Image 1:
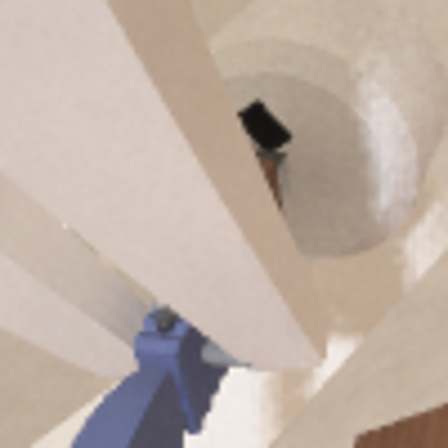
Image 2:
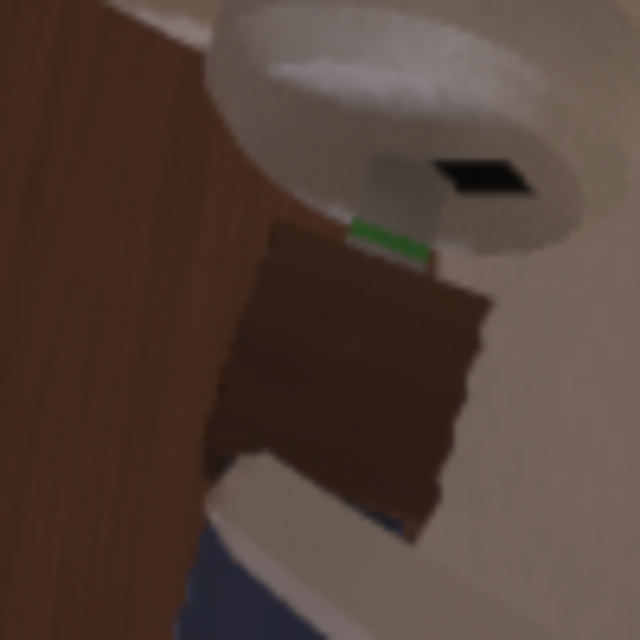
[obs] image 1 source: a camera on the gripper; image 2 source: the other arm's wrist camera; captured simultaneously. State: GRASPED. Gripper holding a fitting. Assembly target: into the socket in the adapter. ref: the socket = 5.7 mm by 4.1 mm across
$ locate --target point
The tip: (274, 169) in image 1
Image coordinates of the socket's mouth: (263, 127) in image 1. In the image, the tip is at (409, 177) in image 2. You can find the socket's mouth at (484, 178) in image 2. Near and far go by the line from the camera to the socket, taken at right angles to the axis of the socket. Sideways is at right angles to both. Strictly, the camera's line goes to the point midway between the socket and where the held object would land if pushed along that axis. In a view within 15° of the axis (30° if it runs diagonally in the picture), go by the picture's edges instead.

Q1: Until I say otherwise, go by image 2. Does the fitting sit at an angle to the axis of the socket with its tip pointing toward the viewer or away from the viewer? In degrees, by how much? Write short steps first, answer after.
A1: Tip at (409, 177)
20 mm back along its center line: (317, 476)
If it were straight, that would be at (332, 482)
The difference has a component of 0.8 px toward the viewer
At about 5.14 px/mm, that's 0.8 / 5.14 = 0.2 mm
Its rear end leans asin(0.2 / 20) = 1° that way, so its tip points away from the viewer
Answer: Away, 1°
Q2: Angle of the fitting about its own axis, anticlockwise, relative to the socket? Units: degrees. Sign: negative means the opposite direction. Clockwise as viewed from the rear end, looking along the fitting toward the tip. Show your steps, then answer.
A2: Across its tip, its midline runs from (372, 162) to (447, 191)
Matched to the socket, that would run from (376, 175) to (443, 178)
So it's rolled about 38° clockwise
Answer: -38
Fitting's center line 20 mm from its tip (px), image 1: (209, 300)
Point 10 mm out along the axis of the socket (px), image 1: (230, 184)
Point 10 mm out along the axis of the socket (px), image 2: (447, 326)
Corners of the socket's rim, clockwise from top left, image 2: (430, 161), (510, 161), (538, 195), (459, 195)
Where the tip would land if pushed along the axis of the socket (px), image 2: (413, 162)
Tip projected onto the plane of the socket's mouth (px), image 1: (277, 163)
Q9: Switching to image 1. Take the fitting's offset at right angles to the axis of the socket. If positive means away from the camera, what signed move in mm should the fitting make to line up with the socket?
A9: -3.3 mm
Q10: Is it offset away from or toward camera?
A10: Away
